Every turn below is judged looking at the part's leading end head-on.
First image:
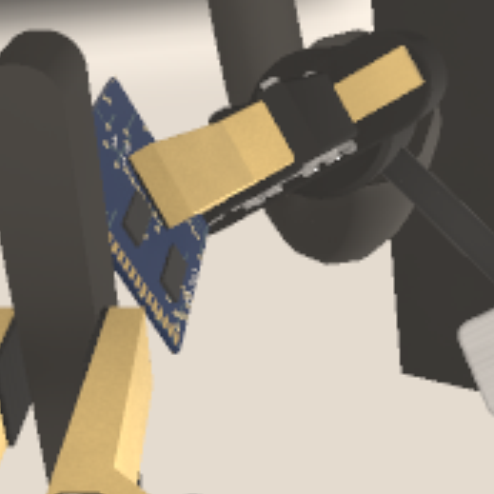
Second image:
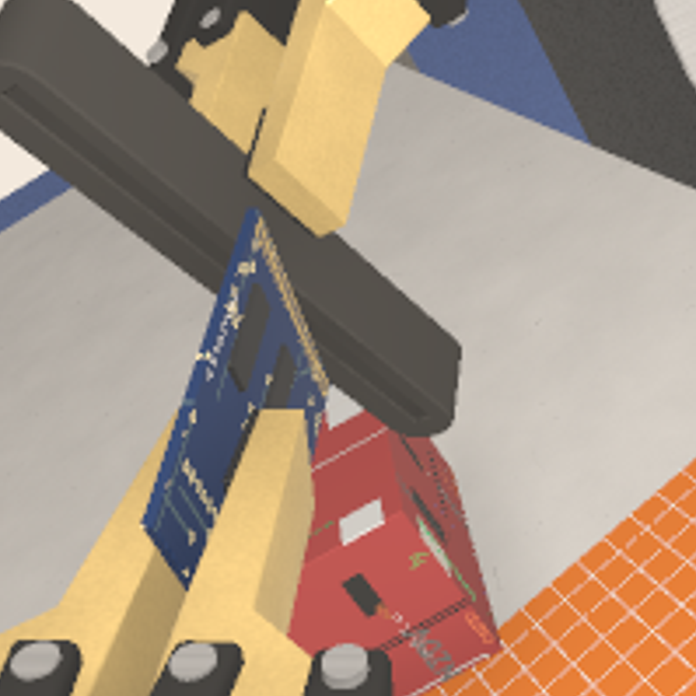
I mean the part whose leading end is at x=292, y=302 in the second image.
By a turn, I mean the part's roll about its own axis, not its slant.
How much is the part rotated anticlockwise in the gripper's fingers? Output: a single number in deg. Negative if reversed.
-6
